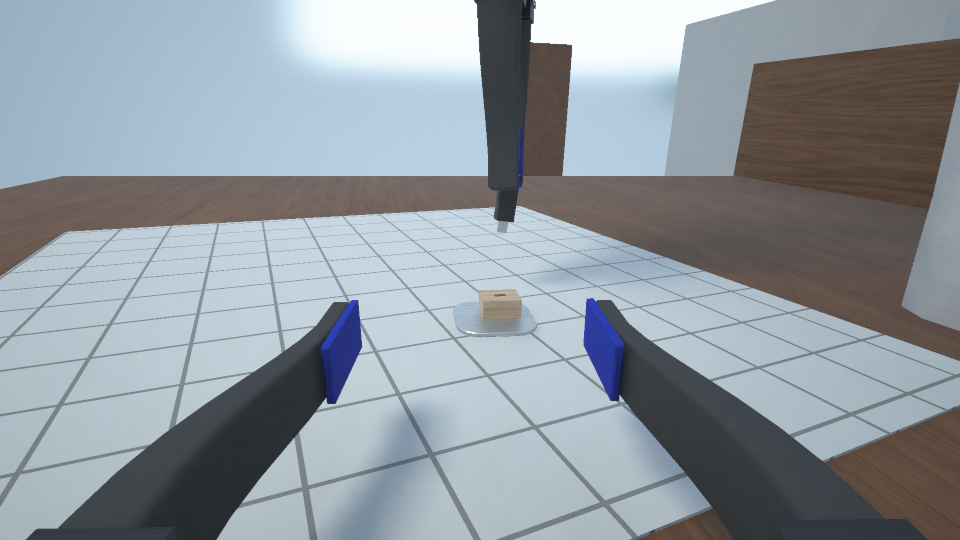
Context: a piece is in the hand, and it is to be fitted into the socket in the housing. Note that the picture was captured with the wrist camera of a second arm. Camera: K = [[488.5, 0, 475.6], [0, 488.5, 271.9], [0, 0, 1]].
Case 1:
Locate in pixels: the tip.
[501, 232]

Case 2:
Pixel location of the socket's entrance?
[500, 295]

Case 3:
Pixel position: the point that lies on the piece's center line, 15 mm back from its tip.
[505, 205]

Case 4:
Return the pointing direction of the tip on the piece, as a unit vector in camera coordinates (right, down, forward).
[-0.13, 0.96, 0.26]

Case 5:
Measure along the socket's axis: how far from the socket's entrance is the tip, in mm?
22.0 mm

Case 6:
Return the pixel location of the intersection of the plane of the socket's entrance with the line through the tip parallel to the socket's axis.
[500, 269]

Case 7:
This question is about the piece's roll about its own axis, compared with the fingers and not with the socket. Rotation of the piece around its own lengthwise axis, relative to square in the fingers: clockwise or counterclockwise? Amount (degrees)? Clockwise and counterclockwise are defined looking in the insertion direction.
Can't tell exactly from this view: probably between 16° counterclockwise and 65° counterclockwise. I'd look again from closer, or from another side.

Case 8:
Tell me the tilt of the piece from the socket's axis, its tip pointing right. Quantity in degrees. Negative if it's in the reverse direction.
-6

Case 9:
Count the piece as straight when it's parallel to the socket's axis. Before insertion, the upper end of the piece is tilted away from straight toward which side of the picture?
Right

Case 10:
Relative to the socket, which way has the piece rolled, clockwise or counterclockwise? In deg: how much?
Hard to tell from this view: somewhere between 14° clockwise and 35° counterclockwise. A closer look or another angle would help.

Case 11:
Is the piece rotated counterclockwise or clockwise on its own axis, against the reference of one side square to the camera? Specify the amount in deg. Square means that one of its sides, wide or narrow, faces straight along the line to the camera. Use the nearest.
Unclear from this view: probably between 9° clockwise and 41° counterclockwise. I'd look again from closer, or from another side.

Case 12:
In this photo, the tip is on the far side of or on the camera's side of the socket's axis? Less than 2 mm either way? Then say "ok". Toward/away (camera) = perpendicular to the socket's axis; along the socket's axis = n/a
Far side

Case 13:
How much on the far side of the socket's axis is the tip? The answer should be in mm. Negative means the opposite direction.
+42.3
